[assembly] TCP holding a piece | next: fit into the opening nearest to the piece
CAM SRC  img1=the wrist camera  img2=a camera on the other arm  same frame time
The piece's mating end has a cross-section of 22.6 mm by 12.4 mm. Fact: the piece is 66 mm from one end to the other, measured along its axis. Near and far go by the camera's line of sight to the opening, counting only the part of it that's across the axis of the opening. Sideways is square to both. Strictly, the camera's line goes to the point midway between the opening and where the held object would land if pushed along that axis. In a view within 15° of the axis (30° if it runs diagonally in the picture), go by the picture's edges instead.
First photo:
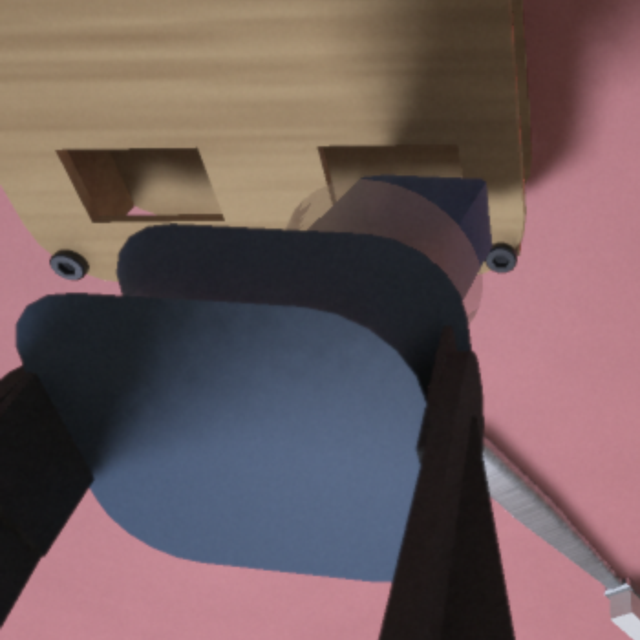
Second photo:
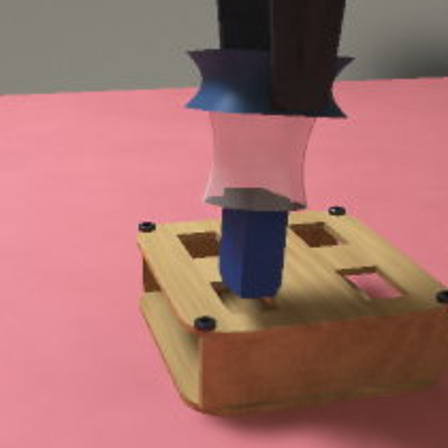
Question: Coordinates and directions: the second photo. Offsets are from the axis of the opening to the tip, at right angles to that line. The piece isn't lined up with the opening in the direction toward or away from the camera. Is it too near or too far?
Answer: Too near
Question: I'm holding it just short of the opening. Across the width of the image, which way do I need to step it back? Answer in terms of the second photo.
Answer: To the left.
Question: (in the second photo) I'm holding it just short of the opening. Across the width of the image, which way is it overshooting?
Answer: To the right.
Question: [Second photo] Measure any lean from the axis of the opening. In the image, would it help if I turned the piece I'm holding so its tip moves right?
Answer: Yes
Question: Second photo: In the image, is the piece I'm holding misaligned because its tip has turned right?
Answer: No
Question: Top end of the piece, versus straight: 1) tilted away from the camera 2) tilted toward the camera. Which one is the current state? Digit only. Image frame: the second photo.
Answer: 1
